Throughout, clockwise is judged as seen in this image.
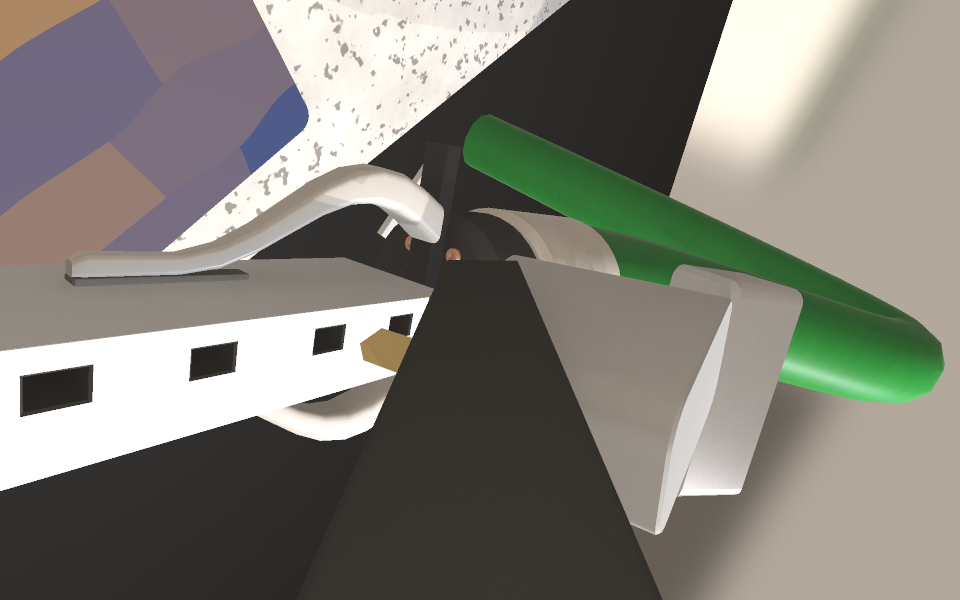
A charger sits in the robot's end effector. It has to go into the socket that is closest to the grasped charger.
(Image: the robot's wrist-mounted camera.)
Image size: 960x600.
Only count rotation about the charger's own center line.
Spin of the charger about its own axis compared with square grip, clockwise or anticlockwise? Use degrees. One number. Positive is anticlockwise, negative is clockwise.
2
